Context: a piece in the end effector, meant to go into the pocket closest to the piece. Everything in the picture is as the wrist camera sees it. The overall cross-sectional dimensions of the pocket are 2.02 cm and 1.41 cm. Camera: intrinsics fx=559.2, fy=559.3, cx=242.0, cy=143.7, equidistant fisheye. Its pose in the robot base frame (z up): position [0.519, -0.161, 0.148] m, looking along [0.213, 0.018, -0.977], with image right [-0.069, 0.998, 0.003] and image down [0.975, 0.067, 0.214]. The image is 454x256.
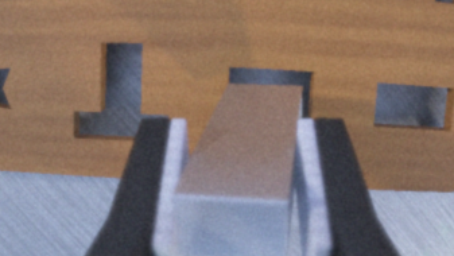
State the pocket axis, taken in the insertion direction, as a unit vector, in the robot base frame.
[0.00, 0.00, -1.00]

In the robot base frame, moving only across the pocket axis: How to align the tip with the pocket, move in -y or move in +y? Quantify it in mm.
2 mm +y

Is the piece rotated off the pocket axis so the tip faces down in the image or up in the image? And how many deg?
12° up

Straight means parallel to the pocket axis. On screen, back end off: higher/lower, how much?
Lower, 12°

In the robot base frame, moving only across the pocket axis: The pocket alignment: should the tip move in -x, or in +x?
-x

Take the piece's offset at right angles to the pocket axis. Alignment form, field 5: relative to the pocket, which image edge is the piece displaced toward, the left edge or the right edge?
Left edge

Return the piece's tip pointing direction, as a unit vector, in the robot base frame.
[-0.21, 0.12, -0.97]

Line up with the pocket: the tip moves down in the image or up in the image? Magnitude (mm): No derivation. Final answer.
1 mm up

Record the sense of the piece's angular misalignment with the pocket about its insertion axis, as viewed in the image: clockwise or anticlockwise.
anticlockwise

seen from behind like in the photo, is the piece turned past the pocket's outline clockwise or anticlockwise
anticlockwise
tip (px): (265, 106)
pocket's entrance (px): (270, 98)
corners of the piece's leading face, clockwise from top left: (228, 83), (302, 85), (301, 129), (229, 126)
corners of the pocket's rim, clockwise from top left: (229, 66), (314, 71), (310, 130), (226, 126)
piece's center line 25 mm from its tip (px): (251, 154)
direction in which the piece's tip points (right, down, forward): [0.14, -0.41, 0.90]

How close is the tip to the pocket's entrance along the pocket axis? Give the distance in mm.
Hard to tell when looking along the axis: about 0 to 14 mm. A look from the side would help.
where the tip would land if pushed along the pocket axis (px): (263, 101)
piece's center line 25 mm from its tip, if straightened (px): (271, 127)
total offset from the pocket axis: 2 mm
